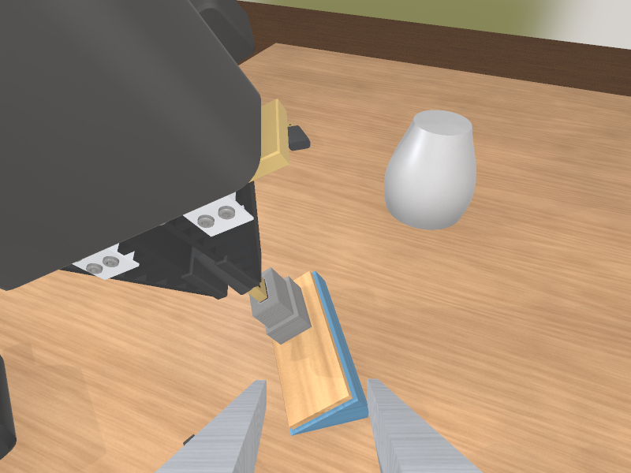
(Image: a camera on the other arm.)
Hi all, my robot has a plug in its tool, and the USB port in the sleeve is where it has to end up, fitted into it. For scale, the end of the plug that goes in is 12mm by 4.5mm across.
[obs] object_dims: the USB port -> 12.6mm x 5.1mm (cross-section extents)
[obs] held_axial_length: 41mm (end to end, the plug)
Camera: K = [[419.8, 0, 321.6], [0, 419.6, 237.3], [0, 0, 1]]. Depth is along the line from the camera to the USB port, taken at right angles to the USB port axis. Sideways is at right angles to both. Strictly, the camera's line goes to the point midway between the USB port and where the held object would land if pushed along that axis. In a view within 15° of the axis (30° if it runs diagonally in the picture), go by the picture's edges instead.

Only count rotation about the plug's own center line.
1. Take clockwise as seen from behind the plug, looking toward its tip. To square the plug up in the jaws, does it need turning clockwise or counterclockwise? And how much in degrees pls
Clockwise, 14 degrees
